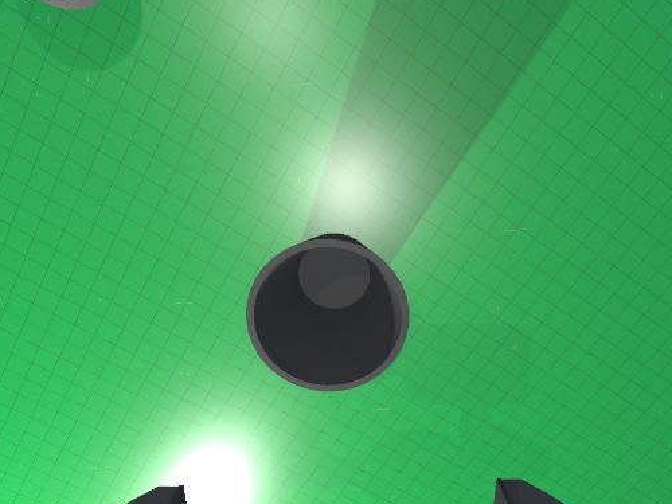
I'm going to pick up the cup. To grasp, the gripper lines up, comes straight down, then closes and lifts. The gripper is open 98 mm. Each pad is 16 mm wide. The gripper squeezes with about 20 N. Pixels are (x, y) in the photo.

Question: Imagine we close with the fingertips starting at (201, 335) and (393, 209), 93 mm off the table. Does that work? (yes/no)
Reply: no
